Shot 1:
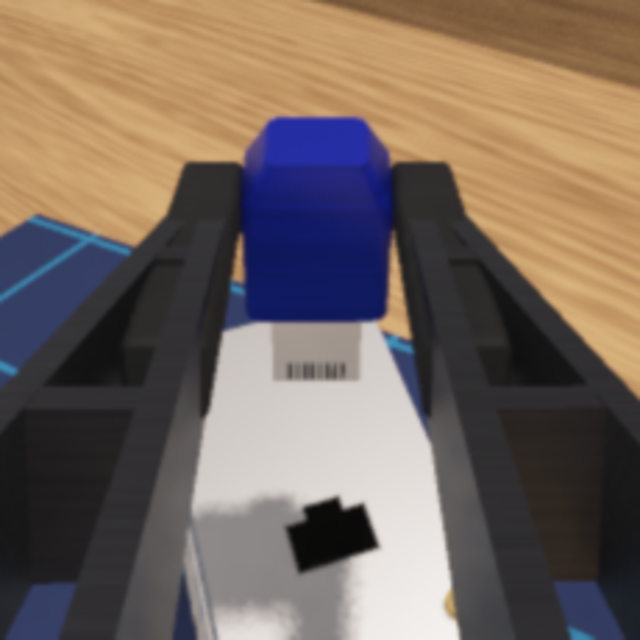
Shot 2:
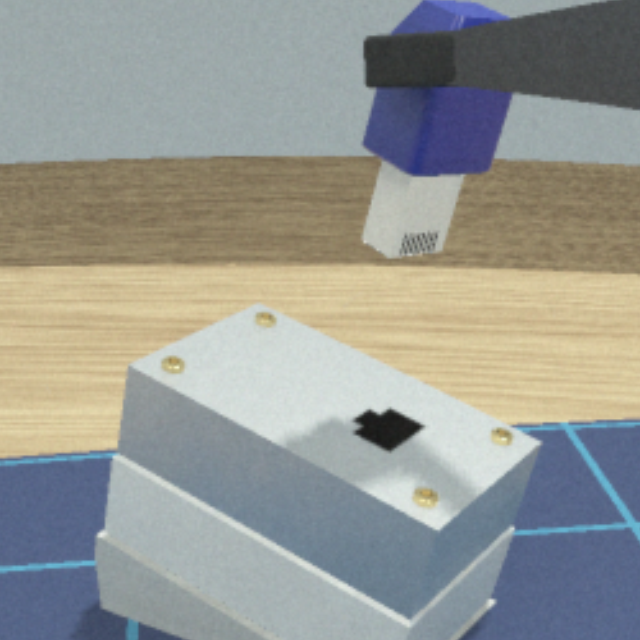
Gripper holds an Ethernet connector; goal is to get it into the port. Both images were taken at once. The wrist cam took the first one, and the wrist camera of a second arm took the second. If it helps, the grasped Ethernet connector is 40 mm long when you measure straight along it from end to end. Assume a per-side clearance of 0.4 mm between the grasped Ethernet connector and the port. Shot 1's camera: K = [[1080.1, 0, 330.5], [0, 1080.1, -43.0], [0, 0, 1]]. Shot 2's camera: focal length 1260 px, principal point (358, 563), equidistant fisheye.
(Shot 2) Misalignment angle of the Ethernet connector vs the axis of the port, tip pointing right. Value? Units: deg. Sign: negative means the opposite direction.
-1
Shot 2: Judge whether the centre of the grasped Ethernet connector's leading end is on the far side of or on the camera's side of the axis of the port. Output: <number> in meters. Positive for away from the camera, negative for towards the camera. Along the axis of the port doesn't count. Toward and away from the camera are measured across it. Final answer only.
0.003
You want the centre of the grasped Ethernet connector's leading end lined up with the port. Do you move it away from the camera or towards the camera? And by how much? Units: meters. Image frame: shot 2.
0.003 m towards
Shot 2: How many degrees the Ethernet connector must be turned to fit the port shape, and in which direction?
17° counterclockwise
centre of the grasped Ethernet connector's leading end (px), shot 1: (316, 361)
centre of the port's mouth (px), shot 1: (332, 537)
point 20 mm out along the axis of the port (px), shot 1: (330, 452)
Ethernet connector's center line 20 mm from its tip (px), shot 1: (316, 258)
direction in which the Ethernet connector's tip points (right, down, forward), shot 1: [-0.01, 0.85, 0.52]
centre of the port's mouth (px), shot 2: (389, 429)
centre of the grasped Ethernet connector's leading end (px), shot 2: (401, 246)
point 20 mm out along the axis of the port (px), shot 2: (417, 325)
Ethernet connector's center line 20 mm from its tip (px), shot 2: (434, 129)
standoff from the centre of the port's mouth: 0.032 m
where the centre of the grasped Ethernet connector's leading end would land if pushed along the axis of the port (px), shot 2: (359, 414)
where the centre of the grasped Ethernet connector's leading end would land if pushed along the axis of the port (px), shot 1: (320, 500)
